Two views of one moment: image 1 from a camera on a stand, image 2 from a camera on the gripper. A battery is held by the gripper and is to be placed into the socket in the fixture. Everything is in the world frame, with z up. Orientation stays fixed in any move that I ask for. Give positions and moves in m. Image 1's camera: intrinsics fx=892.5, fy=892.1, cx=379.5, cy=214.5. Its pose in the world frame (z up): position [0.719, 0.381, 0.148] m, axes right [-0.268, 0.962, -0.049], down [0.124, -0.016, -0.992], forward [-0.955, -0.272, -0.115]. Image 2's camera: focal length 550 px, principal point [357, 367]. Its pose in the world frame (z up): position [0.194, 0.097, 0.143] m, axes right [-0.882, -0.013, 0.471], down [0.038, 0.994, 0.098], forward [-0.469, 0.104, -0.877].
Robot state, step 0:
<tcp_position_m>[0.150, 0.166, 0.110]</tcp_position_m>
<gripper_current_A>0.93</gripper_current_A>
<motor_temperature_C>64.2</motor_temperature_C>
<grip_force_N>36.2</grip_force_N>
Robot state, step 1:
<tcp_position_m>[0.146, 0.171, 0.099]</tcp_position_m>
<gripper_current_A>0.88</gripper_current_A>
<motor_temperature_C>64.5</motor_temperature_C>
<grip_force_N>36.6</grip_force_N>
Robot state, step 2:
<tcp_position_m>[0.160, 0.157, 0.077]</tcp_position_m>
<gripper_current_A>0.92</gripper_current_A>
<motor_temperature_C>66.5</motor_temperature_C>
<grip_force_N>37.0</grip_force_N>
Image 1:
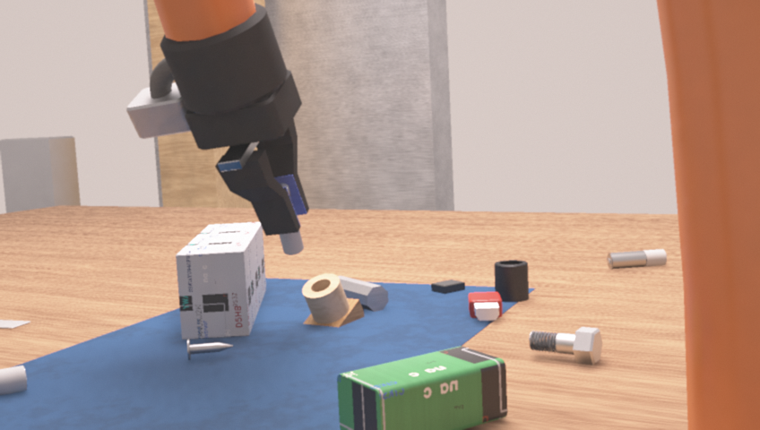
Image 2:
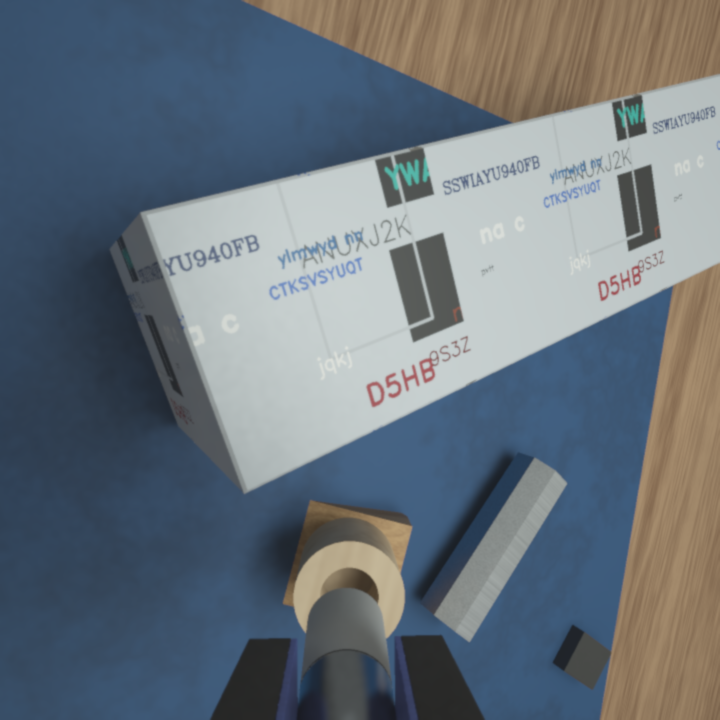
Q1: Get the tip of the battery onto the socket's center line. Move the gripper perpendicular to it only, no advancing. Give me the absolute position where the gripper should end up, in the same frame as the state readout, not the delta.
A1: [0.159, 0.165, 0.079]
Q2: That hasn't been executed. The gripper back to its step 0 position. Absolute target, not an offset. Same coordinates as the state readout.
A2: [0.150, 0.166, 0.110]
